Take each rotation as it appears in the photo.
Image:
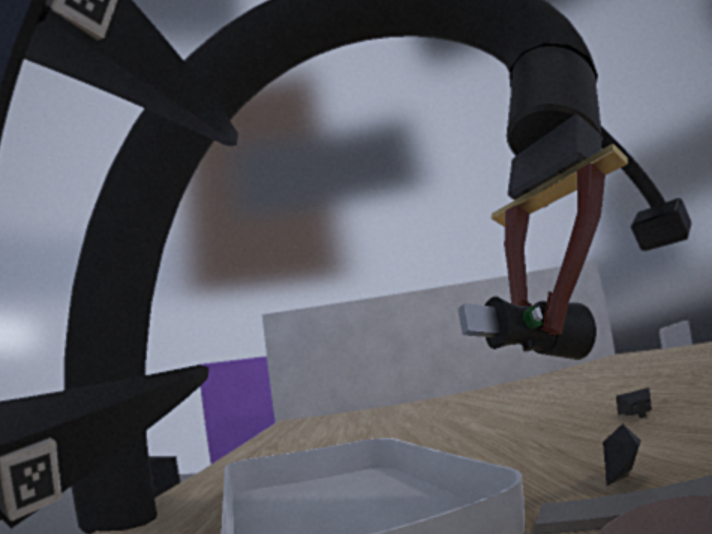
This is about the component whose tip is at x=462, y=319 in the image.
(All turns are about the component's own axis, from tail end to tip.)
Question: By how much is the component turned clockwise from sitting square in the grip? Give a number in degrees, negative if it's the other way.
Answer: -18
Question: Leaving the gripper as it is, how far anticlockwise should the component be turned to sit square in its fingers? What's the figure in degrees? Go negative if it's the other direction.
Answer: -18
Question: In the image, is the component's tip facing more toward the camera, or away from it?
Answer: Toward
